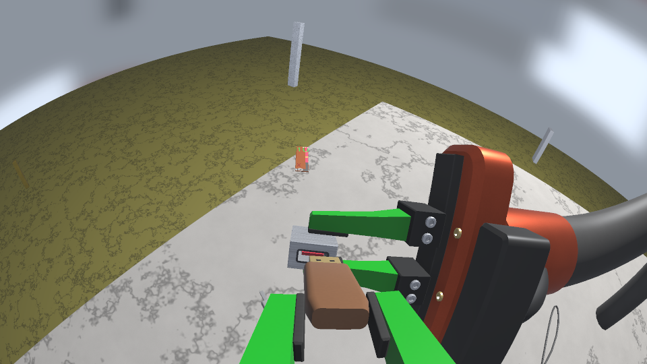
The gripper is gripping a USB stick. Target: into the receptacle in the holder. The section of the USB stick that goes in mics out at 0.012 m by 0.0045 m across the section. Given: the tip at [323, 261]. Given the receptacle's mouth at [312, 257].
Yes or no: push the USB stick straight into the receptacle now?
No. Swing the USB stick's back end 2.1 deg left and 6.5 deg to the far side, pivoting on its tip. Roll it 2.4 deg clockwise, as seen from its back end. Move the USB stick 4.4 mm left. Then guide it straight in.

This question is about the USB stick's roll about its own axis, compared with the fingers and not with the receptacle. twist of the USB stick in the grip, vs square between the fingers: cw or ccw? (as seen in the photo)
cw
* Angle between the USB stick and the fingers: 12.1 deg
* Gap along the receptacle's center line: 5.8 mm
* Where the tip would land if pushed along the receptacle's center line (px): [322, 256]
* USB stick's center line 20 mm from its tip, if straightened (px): [327, 285]
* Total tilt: 6.8 deg
